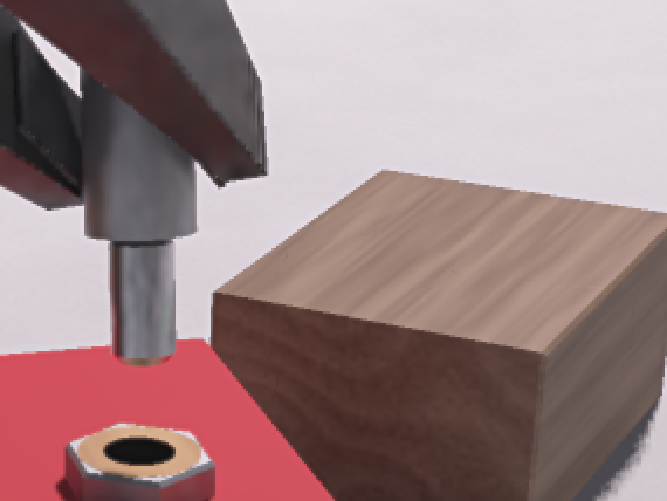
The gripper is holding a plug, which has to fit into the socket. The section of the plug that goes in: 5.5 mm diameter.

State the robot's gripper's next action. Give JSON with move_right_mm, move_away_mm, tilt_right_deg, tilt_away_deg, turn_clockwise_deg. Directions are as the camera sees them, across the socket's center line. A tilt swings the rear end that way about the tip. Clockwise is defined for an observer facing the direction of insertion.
{"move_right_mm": -0.2, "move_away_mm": -0.1, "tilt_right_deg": 3, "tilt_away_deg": -11, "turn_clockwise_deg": 0}
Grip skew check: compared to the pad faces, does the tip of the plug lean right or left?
left
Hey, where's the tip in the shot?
(144, 361)
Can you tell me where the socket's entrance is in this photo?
(139, 451)
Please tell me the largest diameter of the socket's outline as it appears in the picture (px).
72
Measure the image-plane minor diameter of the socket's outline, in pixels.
29
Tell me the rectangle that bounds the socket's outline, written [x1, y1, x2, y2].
[103, 437, 175, 466]
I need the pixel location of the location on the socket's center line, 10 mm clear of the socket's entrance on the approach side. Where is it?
(142, 343)
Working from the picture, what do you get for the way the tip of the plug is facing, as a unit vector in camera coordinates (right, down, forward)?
[0.05, 0.98, 0.21]
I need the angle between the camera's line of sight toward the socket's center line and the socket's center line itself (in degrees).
65.9
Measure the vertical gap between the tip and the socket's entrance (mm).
8
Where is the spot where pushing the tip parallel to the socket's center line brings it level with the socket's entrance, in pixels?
(141, 451)
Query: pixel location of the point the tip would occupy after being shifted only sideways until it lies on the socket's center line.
(141, 362)
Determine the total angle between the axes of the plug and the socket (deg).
11.1
